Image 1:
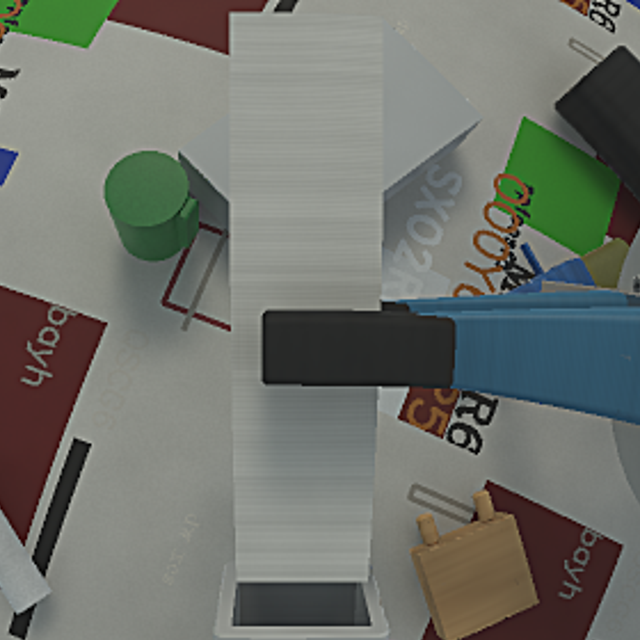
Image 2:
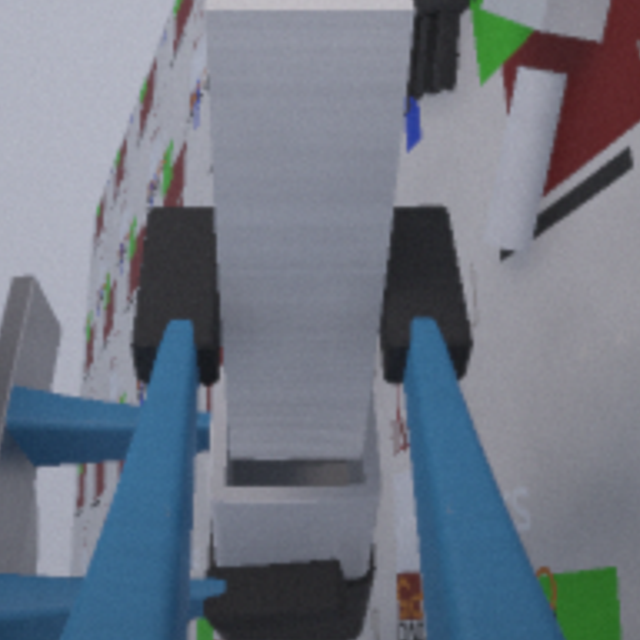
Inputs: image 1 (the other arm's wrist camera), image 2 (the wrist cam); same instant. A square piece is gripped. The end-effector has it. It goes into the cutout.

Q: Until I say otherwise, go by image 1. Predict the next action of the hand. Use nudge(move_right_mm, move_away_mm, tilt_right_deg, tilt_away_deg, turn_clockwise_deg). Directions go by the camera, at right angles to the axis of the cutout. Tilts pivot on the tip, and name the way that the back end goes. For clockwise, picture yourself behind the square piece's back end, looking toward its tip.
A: nudge(0.0, 0.0, 0, 0, 0)
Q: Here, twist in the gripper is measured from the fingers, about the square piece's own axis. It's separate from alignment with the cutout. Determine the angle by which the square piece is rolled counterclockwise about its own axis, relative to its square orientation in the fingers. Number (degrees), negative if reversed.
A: 0
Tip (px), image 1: (300, 554)
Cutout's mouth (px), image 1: (299, 593)
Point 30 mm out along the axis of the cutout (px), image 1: (302, 413)
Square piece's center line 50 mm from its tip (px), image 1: (303, 228)
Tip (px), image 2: (294, 405)
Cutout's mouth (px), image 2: (294, 429)
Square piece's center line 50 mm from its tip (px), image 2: (301, 171)
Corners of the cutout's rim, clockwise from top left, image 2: (228, 376), (356, 375), (364, 485), (225, 486)
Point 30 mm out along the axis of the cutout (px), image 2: (297, 315)
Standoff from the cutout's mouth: 7.1 mm
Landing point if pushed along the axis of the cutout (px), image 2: (294, 429)
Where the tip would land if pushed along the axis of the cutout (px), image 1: (299, 593)
